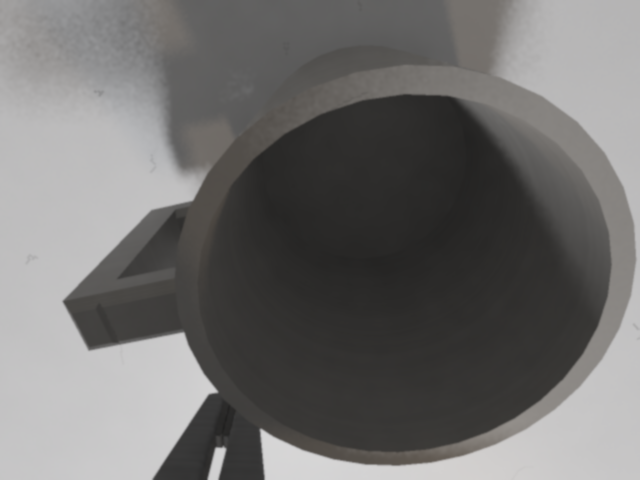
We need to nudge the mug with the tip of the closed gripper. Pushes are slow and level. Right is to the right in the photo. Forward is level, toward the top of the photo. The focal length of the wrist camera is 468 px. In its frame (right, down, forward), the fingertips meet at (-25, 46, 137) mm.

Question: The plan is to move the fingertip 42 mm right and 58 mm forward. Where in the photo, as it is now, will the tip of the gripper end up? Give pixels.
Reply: (387, 214)

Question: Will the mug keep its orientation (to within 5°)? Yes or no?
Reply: No

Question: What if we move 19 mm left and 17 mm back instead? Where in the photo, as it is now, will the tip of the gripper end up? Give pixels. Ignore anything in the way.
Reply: (177, 439)

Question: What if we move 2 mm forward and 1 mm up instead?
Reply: (232, 396)

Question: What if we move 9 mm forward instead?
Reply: (231, 375)

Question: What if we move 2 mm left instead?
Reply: (225, 398)

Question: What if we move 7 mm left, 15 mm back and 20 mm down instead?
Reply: (227, 389)

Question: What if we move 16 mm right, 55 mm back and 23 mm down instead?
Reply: (296, 467)
